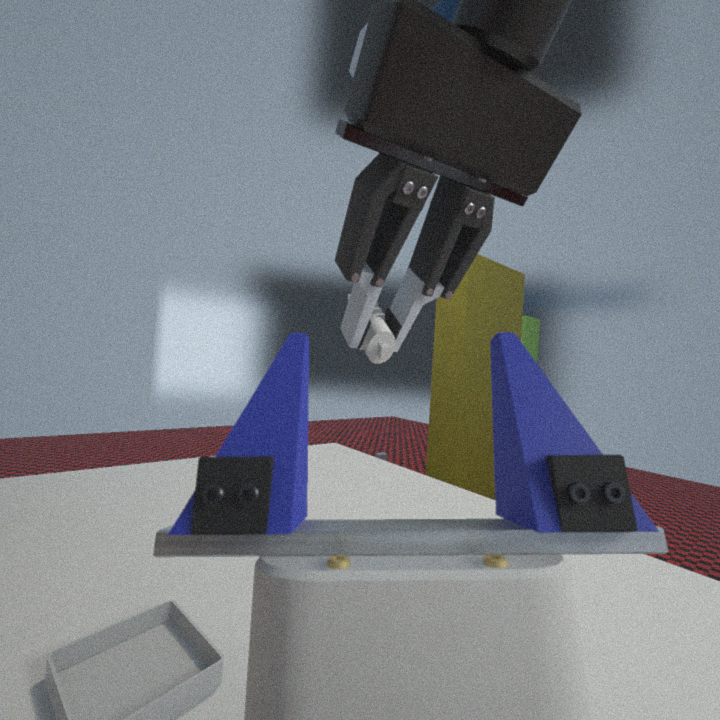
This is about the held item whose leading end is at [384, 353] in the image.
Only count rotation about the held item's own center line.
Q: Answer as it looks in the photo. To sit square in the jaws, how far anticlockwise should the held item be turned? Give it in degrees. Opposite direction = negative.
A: -18
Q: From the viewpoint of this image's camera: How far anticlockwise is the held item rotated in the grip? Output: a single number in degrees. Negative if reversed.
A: +18
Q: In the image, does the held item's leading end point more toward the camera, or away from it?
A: toward
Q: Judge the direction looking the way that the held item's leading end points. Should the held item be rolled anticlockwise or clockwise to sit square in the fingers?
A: anticlockwise
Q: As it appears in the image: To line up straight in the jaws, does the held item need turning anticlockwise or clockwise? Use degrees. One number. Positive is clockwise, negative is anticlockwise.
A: +18
